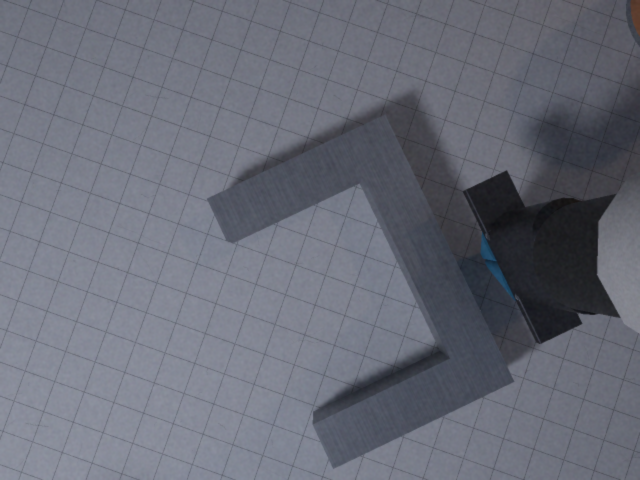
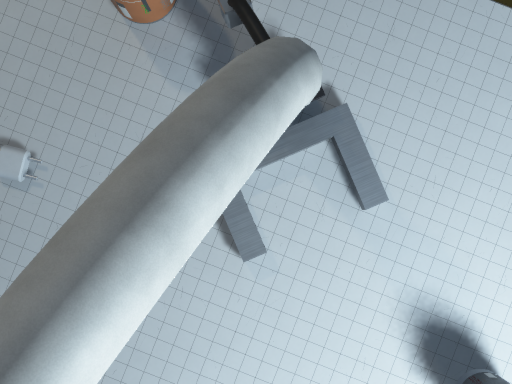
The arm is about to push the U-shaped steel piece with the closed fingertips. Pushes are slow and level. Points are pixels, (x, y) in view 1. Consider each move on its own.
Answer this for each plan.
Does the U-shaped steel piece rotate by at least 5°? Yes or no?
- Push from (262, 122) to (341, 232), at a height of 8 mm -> No
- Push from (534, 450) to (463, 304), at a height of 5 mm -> Yes
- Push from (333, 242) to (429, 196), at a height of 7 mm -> Yes
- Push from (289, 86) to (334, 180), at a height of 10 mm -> No
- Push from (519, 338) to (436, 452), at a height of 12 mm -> Yes
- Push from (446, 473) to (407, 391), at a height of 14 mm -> No
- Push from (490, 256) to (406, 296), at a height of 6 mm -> Yes
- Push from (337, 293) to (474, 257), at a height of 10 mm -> No
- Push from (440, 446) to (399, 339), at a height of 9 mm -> No
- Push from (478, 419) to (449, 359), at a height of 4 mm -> No
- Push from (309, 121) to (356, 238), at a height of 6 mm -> No
